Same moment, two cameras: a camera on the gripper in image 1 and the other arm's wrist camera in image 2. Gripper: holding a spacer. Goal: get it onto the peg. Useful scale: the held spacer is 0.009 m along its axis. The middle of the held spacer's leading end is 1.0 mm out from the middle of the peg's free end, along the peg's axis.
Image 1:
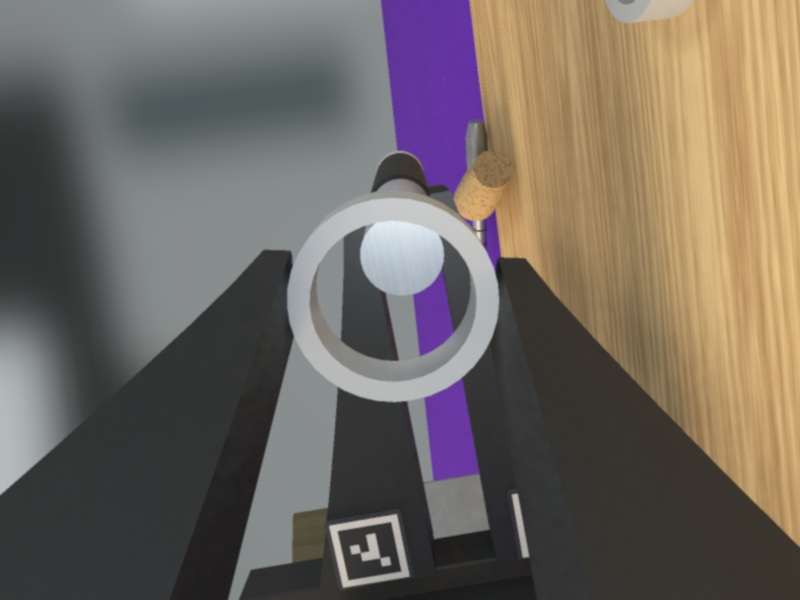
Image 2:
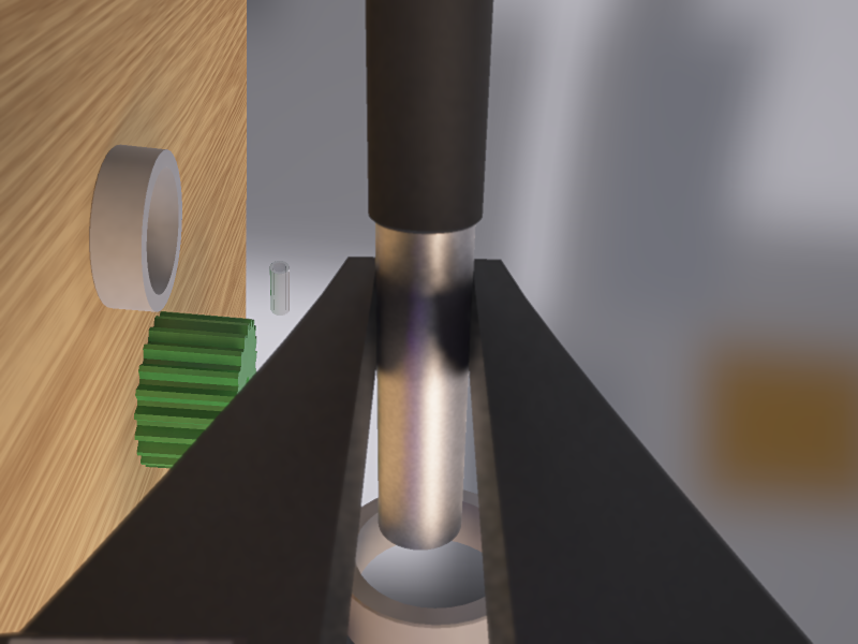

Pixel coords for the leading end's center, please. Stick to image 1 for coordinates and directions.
[393, 288]

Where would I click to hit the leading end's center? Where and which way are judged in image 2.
[434, 547]

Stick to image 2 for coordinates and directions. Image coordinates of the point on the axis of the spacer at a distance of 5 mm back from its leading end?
[433, 571]

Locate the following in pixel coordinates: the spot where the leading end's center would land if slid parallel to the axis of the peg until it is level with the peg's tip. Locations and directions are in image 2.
[434, 542]

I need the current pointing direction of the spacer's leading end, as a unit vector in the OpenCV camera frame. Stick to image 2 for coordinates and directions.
[0.02, -0.91, -0.42]

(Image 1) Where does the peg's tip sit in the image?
[402, 255]

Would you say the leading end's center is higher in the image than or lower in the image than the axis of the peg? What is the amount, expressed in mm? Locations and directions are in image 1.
lower, 5.4 mm

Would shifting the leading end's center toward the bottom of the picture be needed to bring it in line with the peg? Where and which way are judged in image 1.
no

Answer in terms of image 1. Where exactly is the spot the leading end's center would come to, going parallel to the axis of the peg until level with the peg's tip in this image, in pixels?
[393, 286]

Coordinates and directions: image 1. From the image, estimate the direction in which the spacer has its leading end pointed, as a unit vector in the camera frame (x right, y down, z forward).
[0.00, -0.27, 0.96]

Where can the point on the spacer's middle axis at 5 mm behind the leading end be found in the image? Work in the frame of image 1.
[393, 296]

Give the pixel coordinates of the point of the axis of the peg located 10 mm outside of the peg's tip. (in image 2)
[419, 568]

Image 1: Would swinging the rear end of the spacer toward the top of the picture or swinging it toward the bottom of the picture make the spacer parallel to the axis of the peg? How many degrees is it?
0 degrees

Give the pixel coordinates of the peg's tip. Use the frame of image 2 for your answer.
[419, 521]

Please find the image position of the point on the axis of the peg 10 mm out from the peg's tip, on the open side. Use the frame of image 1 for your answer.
[402, 269]

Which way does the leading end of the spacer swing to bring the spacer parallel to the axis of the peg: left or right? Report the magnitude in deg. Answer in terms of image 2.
0 degrees
